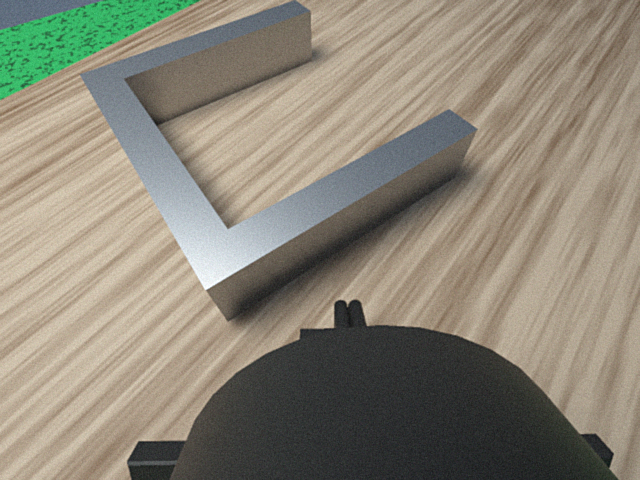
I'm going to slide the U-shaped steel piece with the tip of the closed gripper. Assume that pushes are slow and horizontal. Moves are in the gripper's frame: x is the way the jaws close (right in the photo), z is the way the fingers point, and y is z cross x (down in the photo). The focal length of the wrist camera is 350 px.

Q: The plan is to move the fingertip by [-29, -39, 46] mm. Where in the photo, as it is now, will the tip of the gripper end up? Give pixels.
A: [278, 199]

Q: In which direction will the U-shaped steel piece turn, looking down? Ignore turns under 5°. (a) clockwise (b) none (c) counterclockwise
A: b

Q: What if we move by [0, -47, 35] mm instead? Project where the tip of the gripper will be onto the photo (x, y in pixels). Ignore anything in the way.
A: [341, 184]

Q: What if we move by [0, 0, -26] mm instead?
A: [355, 368]

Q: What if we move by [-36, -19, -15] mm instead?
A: [240, 297]

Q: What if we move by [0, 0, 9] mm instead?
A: [345, 312]

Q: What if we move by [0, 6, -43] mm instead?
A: [360, 431]

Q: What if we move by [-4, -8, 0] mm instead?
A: [338, 306]

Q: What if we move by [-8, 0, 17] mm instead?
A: [325, 303]
